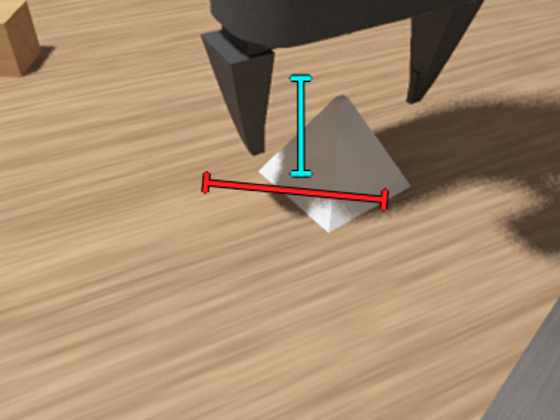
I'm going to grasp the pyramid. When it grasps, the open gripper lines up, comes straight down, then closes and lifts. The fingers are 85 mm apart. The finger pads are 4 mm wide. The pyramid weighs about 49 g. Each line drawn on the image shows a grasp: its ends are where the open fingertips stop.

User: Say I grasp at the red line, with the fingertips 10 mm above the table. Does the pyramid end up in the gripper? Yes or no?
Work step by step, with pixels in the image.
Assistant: Open fingertips: (205, 182) and (384, 199)
Way in: clear.
The fingers overlap it by 12 mm from their tips.
They meet a corner or a slope.
That's too steep for friction to hold.
Answer: No
